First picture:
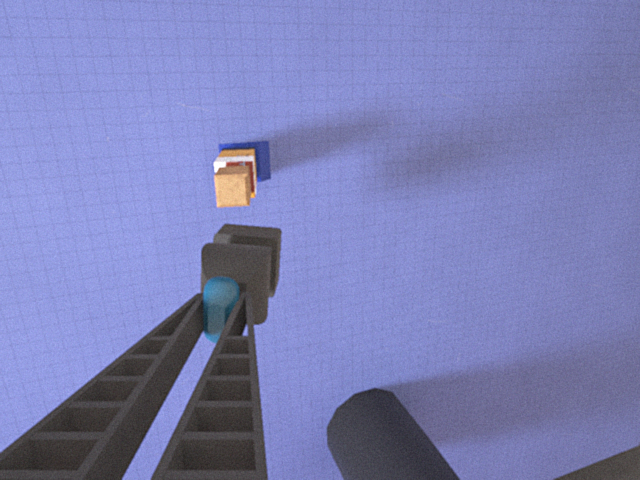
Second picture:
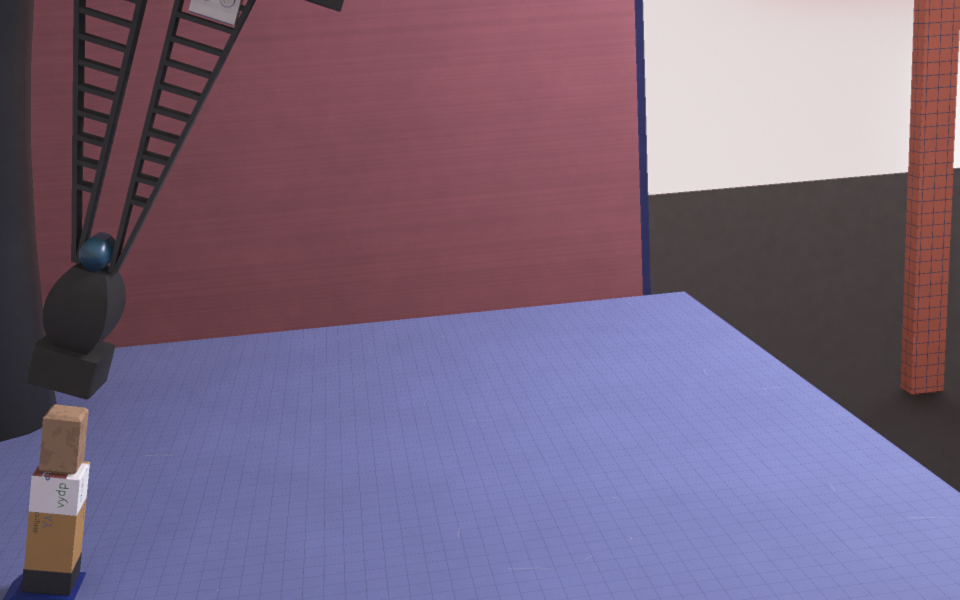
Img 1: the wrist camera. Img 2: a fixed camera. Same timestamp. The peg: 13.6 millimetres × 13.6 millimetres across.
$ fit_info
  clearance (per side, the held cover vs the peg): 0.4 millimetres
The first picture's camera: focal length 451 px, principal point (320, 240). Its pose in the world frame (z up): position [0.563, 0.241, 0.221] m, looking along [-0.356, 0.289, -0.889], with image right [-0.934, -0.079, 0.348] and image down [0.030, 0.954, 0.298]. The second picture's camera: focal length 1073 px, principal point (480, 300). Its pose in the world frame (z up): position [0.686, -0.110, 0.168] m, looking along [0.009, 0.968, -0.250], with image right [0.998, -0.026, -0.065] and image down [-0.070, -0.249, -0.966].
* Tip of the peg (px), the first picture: (232, 191)
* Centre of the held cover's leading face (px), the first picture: (251, 253)
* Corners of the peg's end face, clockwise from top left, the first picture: (217, 179), (244, 177), (246, 203), (219, 205)
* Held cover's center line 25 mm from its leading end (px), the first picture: (240, 274)
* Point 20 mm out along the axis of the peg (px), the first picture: (228, 203)
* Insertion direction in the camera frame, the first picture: [-0.12, -0.32, 0.94]
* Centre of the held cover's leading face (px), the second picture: (67, 381)
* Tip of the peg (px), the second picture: (66, 410)
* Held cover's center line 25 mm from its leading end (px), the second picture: (81, 324)
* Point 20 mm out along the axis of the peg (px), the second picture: (70, 360)
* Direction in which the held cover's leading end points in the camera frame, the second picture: [-0.31, 0.92, 0.23]
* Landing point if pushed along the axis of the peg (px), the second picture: (66, 386)
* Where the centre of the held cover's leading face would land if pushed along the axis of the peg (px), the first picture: (251, 251)

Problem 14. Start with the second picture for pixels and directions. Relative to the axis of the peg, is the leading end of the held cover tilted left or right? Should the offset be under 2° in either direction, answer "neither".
Left

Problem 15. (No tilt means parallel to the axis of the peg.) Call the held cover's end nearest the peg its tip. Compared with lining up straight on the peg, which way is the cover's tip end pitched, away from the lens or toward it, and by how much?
Away from the lens, 3.8°

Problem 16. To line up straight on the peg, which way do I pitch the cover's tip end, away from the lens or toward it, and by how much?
Toward the lens, 3.8°

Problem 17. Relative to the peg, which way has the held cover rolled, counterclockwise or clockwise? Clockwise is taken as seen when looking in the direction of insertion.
Clockwise

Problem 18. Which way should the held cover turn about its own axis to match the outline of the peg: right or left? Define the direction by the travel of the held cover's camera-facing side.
Right

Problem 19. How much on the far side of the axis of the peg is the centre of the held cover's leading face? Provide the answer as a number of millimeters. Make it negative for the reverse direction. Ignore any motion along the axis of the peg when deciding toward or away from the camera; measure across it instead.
27.8

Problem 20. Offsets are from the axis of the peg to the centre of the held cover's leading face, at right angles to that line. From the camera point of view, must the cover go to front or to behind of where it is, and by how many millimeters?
To front, 27.8 mm

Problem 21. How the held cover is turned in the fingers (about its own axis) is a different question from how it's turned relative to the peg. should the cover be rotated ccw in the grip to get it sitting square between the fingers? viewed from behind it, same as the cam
yes

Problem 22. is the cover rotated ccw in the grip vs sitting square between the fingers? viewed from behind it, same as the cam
no
